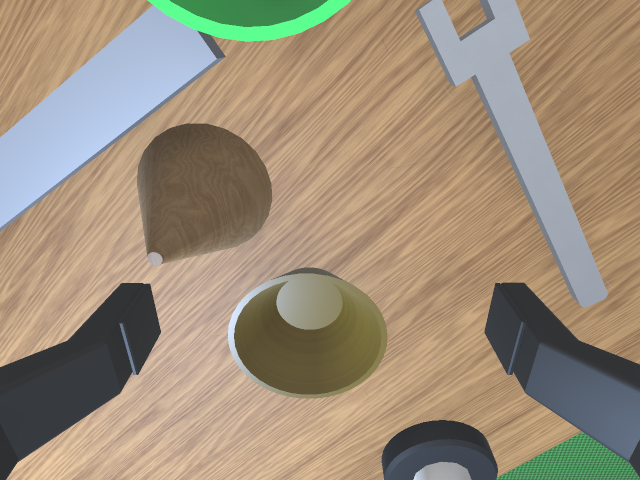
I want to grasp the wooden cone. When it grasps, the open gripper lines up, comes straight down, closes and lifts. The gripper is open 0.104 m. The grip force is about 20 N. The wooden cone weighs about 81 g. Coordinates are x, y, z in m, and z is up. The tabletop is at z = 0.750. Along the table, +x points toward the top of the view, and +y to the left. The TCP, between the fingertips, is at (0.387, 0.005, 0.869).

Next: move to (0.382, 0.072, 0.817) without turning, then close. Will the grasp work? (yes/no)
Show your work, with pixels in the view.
Open fingertips: (48, 247) and (287, 246)
Their height above the table: 0.067 m
Way in: clear.
The fingers overlap it by 0.013 m from their tips.
Width at the pads: 0.016 m
Once gripped, the pads press on it about 25° from head-on.
Weight: about 81 g
Center of mass: (194, 205), 0.000 m horizontally from the middle of where it's gripped
The pads can hold that.
Answer: yes
